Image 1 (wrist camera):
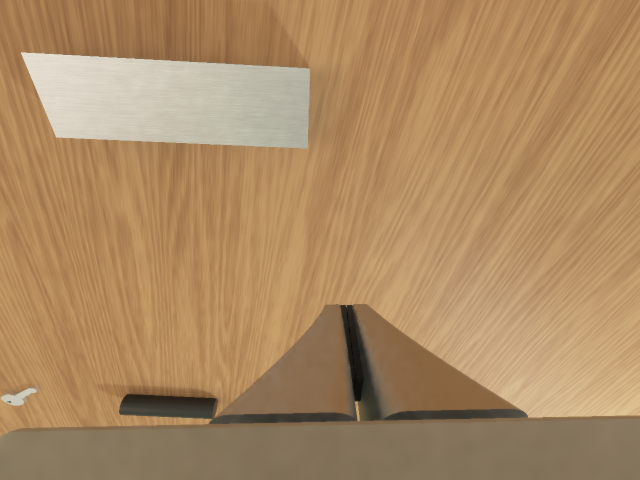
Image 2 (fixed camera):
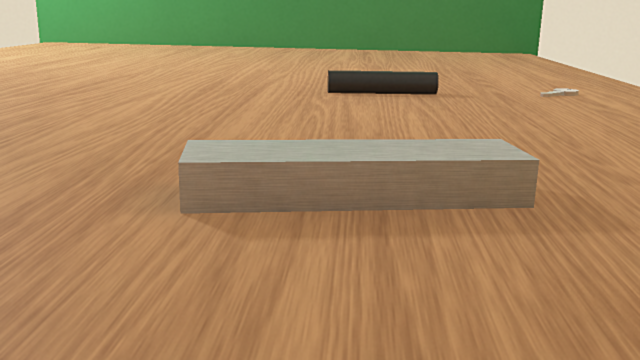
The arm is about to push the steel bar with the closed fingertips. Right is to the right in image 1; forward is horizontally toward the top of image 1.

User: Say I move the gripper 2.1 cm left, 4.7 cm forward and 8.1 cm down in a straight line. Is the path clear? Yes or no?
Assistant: No
